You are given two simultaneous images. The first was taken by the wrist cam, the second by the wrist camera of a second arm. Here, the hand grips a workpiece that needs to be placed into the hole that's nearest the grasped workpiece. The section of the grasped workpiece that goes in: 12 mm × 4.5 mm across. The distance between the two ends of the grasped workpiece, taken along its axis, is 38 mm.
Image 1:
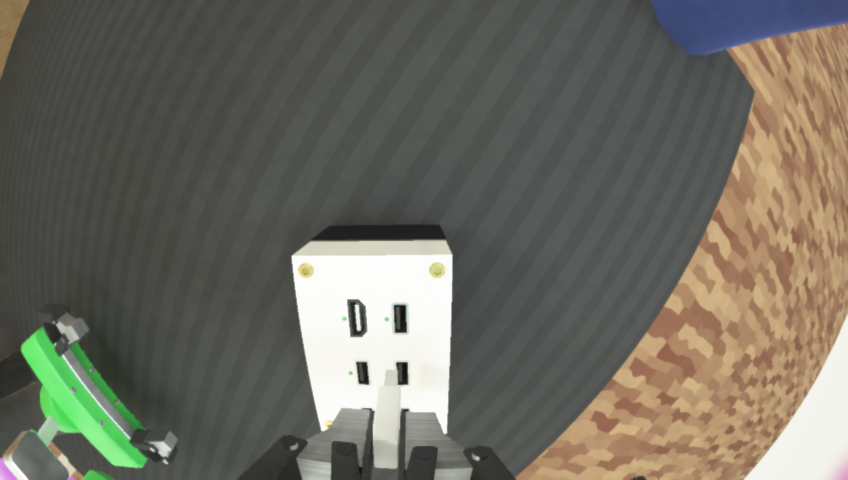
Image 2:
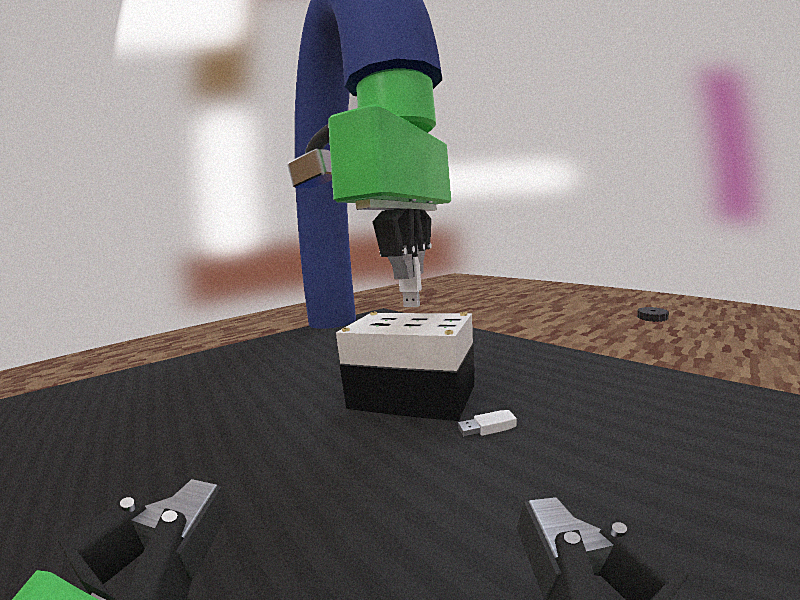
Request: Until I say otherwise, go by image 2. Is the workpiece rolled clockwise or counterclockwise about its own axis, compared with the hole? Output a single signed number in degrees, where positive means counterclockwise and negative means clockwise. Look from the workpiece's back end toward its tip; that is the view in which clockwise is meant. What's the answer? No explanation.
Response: -3
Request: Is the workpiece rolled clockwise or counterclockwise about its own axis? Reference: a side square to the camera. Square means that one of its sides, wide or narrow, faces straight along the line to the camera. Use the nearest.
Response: clockwise
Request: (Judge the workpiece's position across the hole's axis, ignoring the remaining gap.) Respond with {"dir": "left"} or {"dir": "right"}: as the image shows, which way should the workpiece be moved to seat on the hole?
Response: {"dir": "right"}
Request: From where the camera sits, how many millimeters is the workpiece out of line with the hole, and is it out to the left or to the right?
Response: 5 mm, to the left
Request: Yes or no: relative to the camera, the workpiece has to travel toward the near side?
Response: No
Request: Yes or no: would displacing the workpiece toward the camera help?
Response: No
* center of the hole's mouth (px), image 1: [402, 373]
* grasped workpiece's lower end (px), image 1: [391, 381]
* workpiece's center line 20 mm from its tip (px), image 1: [388, 416]
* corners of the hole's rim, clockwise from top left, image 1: [396, 361], [407, 361], [408, 385], [397, 385]
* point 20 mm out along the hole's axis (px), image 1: [401, 404]
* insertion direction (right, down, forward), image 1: [-0.03, -0.19, 0.98]
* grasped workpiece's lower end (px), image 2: [411, 306]
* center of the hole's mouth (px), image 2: [419, 319]
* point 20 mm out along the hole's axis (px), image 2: [417, 294]
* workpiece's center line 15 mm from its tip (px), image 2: [410, 287]
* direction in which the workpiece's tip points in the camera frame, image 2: [0.08, 0.98, 0.21]
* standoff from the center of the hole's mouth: 11 mm
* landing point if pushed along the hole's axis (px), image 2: [413, 320]
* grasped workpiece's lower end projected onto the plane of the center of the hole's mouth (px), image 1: [392, 365]
